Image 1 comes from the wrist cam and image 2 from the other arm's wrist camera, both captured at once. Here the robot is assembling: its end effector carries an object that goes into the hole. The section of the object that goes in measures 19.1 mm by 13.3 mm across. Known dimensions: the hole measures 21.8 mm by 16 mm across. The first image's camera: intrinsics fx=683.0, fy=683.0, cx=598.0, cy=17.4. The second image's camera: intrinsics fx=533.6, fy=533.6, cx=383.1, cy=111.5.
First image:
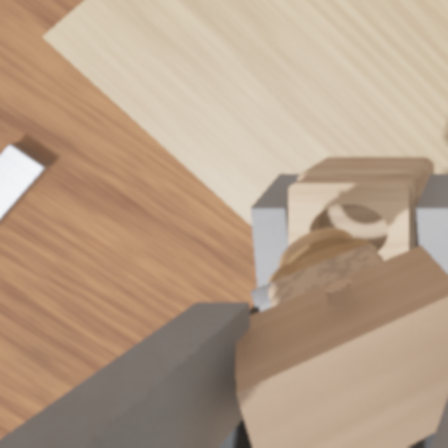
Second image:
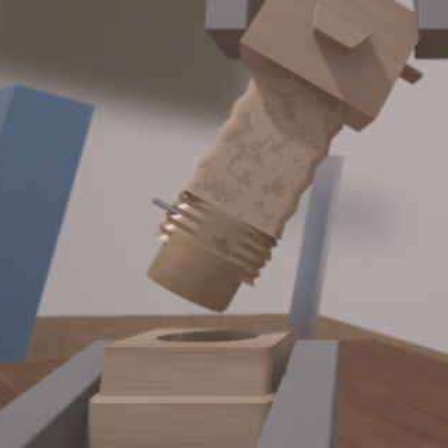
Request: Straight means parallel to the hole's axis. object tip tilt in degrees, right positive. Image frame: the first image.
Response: -27
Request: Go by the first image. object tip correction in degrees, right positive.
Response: 27
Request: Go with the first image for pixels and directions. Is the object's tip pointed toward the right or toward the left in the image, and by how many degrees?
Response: Toward the left, 27°
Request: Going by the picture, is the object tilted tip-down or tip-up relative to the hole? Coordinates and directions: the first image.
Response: tip-down
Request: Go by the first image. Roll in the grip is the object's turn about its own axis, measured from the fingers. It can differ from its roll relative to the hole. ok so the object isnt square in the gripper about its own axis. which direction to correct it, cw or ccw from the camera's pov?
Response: cw
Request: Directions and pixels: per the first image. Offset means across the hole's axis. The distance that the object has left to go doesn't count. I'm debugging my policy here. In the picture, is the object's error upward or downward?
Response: Downward
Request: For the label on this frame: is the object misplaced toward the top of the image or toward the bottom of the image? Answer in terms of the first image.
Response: Bottom
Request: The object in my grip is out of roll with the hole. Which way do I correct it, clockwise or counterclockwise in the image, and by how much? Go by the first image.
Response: Clockwise, by 15°.
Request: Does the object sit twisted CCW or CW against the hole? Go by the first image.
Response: It sits twisted 15° CCW.
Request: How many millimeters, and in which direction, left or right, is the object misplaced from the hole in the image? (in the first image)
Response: 5.0 mm, left
